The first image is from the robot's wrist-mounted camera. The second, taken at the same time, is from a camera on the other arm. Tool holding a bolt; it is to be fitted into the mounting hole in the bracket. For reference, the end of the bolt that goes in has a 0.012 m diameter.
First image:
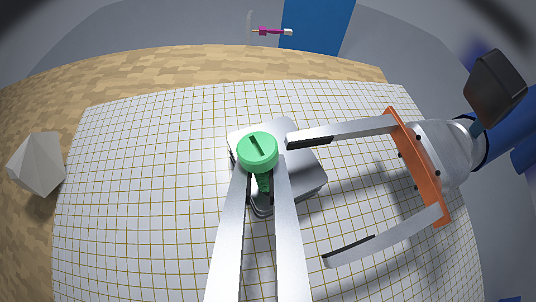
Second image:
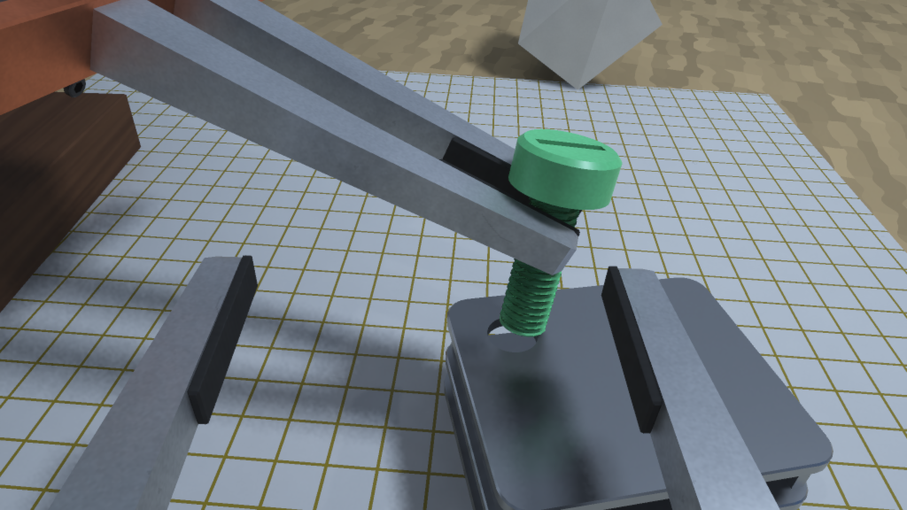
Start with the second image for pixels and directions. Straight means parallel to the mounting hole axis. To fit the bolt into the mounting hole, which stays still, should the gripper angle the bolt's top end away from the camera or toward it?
Angle the top end 10 degrees toward the camera.

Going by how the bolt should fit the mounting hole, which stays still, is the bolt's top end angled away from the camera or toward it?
The top end is angled 10 degrees away from the camera.

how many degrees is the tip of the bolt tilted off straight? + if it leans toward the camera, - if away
+10°

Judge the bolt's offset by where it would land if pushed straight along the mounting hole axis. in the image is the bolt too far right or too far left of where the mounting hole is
too far right

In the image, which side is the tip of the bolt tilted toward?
Left

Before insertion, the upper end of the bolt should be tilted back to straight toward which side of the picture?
Left

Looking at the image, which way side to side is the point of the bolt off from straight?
Left

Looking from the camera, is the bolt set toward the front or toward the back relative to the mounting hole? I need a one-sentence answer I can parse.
It is set toward the back.
